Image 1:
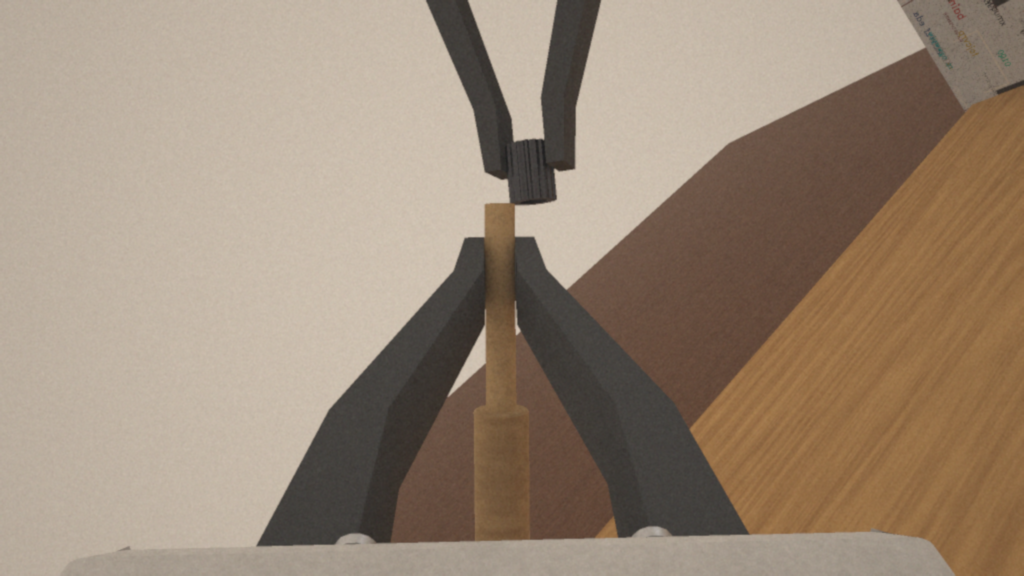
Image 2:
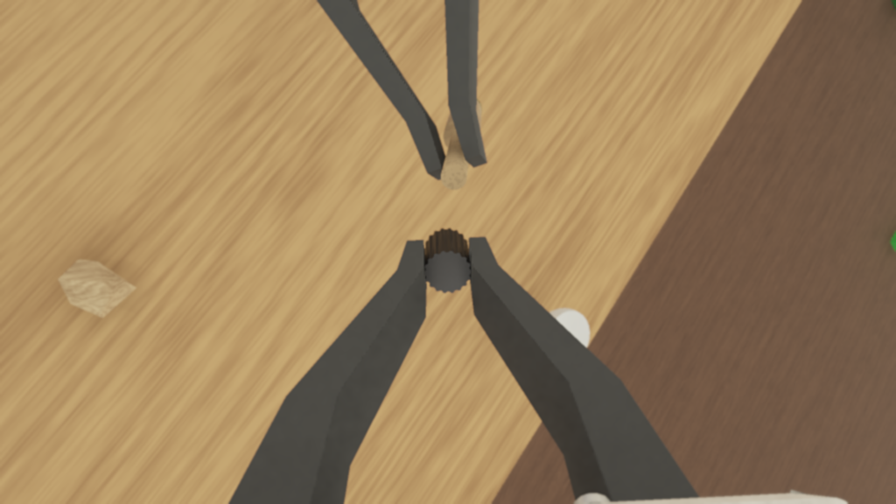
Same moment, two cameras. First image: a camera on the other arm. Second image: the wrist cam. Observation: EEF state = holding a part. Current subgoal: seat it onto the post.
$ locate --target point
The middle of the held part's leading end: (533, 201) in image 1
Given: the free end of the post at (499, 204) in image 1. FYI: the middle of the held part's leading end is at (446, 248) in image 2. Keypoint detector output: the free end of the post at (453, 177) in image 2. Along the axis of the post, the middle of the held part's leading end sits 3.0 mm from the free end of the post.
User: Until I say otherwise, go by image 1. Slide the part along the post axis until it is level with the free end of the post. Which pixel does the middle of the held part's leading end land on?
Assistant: (533, 211)
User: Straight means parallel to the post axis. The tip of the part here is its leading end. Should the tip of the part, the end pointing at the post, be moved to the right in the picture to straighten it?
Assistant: No
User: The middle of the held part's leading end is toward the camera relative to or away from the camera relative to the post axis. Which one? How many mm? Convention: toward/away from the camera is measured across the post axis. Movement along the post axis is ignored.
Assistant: Away, 22.0 mm
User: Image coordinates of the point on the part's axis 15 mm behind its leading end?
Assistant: (529, 154)
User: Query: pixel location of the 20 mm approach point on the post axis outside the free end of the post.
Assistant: (498, 132)
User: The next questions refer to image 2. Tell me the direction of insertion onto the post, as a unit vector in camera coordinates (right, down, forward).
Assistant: [0.07, -0.42, 0.91]
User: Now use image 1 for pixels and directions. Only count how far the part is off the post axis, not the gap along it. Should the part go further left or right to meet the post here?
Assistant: left
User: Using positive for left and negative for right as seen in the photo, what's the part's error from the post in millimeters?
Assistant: -10.1 mm
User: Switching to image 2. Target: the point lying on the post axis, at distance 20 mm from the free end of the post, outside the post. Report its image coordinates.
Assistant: (449, 197)
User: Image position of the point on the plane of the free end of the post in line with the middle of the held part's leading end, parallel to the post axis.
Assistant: (447, 244)
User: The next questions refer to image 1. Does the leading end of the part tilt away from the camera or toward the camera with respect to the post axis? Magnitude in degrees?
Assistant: Toward, 2°
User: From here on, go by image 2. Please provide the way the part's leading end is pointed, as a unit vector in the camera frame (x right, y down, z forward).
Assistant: [-0.02, -0.43, 0.90]
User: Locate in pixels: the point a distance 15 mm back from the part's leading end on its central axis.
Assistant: (447, 267)
